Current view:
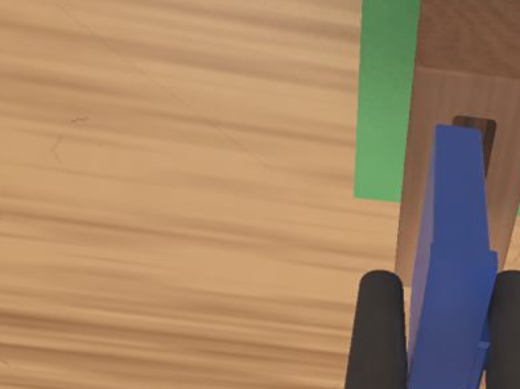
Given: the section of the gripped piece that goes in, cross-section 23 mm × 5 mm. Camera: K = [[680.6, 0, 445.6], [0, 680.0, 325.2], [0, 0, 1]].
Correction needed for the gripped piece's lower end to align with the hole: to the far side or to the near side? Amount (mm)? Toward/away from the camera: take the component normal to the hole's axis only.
Far side, 4.7 mm
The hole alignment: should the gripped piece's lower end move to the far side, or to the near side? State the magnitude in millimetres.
Far side, 4.7 mm
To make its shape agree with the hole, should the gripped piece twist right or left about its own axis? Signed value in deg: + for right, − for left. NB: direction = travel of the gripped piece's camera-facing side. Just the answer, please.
-1
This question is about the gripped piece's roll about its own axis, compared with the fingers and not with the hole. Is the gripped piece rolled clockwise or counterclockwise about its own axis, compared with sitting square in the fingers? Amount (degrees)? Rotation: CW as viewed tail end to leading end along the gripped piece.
Clockwise, 8°
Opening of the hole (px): x=461, y=198
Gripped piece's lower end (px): x=443, y=215
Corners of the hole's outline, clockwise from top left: x=453, y=114, x=498, y=120, x=468, y=268, x=431, y=264
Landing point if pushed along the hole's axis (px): x=443, y=167
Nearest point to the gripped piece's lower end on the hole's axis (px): x=462, y=246
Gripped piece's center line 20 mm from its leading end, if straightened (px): x=441, y=334
